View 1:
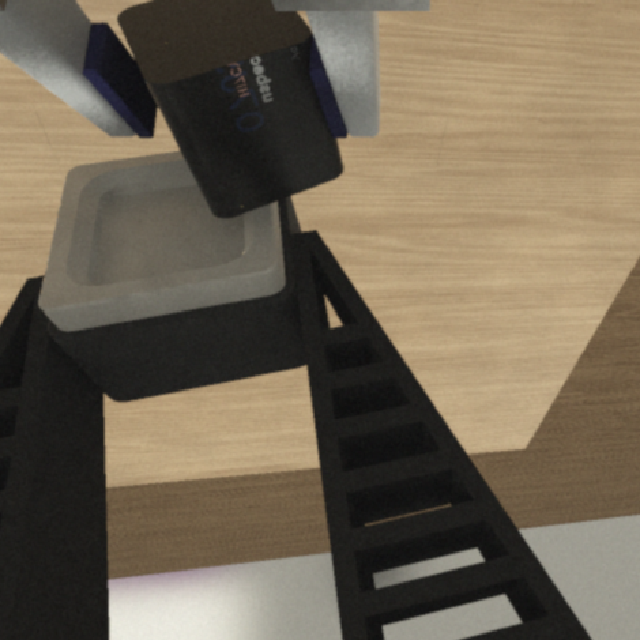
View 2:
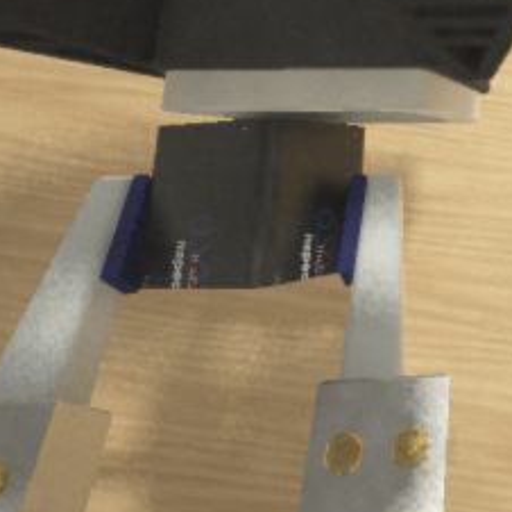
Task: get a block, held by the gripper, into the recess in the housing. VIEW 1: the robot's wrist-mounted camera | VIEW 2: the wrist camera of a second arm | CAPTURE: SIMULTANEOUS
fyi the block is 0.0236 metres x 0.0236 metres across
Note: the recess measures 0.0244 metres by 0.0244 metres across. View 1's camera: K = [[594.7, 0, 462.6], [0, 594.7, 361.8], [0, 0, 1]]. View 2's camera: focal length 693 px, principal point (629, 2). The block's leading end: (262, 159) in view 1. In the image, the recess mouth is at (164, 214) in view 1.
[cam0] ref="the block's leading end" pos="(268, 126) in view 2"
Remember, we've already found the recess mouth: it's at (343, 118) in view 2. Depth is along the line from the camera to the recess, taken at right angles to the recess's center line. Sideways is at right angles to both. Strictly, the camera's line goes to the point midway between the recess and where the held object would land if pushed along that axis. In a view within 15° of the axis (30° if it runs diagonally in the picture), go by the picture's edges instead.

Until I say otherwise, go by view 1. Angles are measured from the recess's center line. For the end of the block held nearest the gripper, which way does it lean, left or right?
left

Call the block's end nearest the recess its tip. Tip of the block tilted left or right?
Right

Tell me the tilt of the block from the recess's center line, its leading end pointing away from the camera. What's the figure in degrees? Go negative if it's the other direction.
1

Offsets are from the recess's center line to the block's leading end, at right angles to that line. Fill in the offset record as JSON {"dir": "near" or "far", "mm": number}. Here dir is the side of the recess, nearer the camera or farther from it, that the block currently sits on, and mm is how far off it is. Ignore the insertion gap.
{"dir": "far", "mm": 5.6}

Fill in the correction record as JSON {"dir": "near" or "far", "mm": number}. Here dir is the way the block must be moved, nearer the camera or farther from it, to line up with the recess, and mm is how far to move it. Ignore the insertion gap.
{"dir": "near", "mm": 5.6}

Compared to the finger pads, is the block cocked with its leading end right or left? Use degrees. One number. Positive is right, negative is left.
2

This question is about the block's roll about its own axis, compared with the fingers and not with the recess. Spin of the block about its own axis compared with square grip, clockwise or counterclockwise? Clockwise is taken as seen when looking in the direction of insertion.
counterclockwise

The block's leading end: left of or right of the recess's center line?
right

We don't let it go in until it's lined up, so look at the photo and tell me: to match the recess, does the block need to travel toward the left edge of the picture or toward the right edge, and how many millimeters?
Toward the left edge, 18.5 mm

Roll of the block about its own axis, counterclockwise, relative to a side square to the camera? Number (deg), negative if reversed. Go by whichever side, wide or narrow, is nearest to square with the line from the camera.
6

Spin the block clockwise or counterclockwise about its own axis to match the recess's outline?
clockwise

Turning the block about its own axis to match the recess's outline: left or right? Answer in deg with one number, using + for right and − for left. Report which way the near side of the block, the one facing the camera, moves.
-15
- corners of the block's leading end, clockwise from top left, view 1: (179, 145), (301, 104), (349, 174), (216, 224)
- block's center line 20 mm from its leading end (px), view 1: (221, 47)
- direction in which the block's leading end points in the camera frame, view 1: [0.03, 0.55, 0.84]
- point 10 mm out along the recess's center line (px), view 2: (337, 185)
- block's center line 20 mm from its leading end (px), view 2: (256, 254)
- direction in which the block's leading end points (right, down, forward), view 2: [-0.03, -0.97, 0.25]
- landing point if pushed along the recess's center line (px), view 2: (268, 122)
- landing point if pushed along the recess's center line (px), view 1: (263, 162)
